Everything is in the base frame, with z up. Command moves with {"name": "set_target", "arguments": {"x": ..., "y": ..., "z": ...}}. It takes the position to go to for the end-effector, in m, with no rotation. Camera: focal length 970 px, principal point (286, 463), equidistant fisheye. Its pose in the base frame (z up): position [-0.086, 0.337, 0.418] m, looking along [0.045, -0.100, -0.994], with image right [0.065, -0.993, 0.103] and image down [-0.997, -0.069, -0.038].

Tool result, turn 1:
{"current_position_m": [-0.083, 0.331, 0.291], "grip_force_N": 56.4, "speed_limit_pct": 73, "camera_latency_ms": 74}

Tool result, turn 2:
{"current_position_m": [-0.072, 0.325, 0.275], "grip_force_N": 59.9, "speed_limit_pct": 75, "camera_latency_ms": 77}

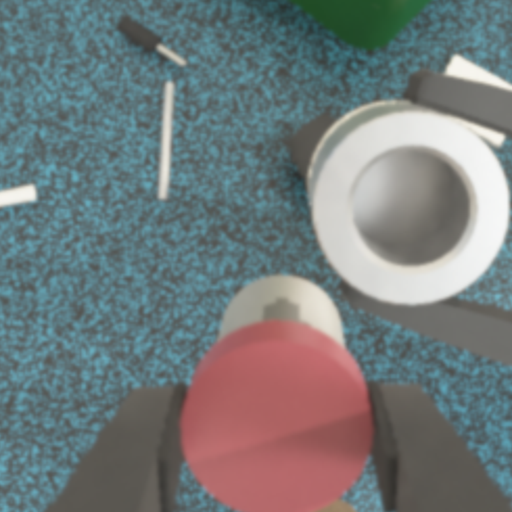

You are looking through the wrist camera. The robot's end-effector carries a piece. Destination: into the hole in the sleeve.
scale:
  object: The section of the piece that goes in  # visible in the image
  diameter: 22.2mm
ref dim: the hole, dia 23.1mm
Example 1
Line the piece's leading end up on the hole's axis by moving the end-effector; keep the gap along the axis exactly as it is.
{"name": "set_target", "arguments": {"x": -0.052, "y": 0.302, "z": 0.287}}
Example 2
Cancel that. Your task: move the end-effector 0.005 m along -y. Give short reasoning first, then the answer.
Now at [-0.072, 0.325, 0.275]
Move by [0.000, -0.005, 0.000]
x: -0.072 + 0.000 = -0.072
y: 0.325 - 0.005 = 0.320
z: 0.275 + 0.000 = 0.275
Answer: {"name": "set_target", "arguments": {"x": -0.072, "y": 0.320, "z": 0.275}}
